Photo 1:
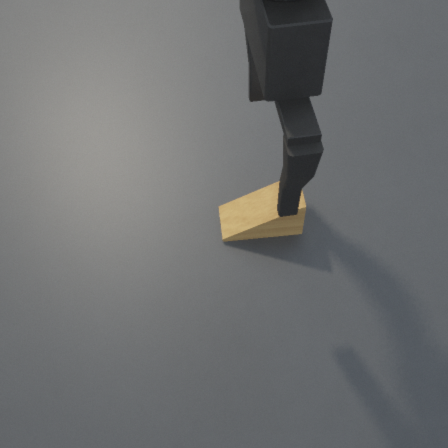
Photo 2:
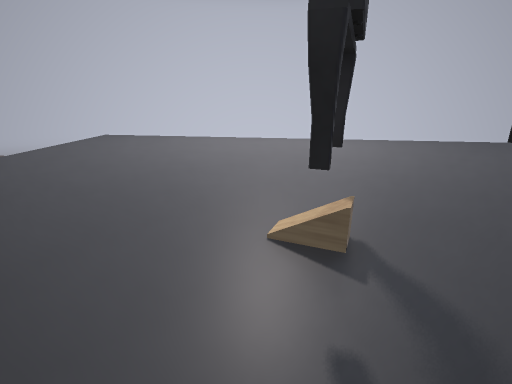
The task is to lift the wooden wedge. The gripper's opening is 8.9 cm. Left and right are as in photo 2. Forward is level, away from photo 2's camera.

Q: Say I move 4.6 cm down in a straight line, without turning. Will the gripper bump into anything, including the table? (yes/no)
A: no
